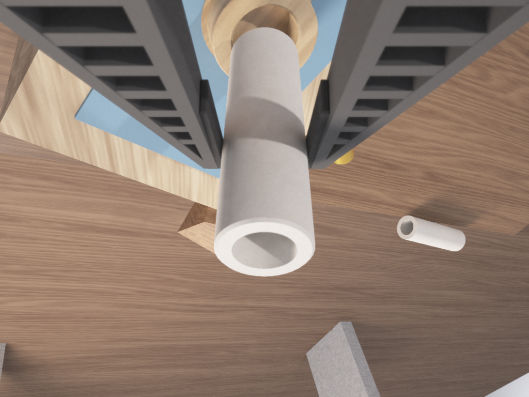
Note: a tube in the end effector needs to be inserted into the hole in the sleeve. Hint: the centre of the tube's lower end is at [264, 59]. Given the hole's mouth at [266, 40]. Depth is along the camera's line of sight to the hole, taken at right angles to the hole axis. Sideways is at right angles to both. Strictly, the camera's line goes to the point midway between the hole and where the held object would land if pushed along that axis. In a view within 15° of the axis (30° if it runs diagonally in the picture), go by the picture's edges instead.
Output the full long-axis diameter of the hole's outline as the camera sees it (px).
68
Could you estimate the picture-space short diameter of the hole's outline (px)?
59
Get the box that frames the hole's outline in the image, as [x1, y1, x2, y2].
[233, 6, 298, 69]
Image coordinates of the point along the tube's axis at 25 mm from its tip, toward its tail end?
[264, 101]
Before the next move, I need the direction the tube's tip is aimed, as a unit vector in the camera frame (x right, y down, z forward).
[0.00, -0.76, 0.65]
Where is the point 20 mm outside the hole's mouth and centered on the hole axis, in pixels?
[280, 69]
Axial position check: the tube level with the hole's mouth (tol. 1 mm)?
No
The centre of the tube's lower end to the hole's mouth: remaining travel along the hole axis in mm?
10.6 mm
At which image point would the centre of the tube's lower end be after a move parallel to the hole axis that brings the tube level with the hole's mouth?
[257, 44]
